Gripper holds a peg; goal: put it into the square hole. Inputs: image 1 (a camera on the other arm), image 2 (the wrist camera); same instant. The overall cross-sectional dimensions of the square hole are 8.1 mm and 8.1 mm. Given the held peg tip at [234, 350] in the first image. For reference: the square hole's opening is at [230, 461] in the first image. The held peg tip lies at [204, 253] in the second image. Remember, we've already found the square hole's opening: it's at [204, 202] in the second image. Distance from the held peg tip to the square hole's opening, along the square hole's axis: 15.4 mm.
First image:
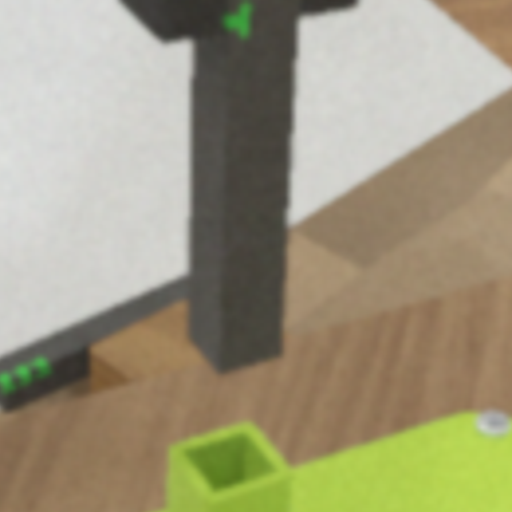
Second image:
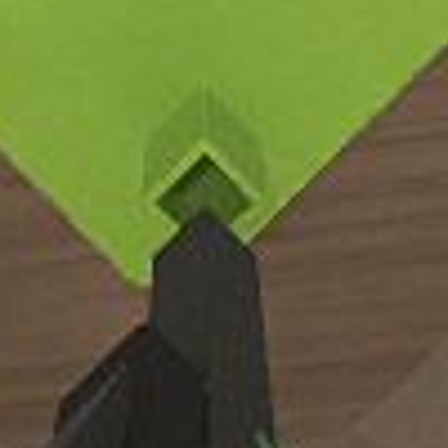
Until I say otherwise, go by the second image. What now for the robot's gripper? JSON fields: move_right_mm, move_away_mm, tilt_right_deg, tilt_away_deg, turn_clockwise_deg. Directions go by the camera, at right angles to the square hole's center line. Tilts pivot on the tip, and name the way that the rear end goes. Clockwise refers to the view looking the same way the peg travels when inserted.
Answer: {"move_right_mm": 0.0, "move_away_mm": 0.0, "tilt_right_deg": 0, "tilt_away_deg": 0, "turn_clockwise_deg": 0}
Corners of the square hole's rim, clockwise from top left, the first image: [181, 450], [245, 430], [279, 471], [214, 492]
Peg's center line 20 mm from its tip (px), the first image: [239, 191]
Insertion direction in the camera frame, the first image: [-0.10, 0.80, 0.59]
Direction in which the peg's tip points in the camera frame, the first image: [-0.10, 0.80, 0.59]
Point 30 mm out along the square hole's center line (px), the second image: [205, 312]
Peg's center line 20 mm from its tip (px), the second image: [206, 336]
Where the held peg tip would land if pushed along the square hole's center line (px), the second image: [204, 202]
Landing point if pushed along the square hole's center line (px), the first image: [230, 461]
